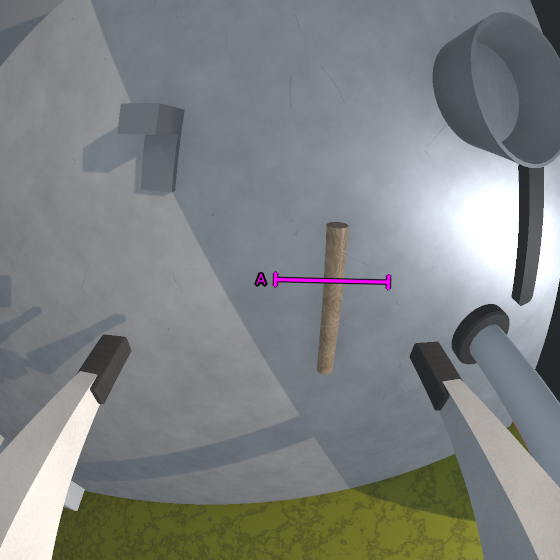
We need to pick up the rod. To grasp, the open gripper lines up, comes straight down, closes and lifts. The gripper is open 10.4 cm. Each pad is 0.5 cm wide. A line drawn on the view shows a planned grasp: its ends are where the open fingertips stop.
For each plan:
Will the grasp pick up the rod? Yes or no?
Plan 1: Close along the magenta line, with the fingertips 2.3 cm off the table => No
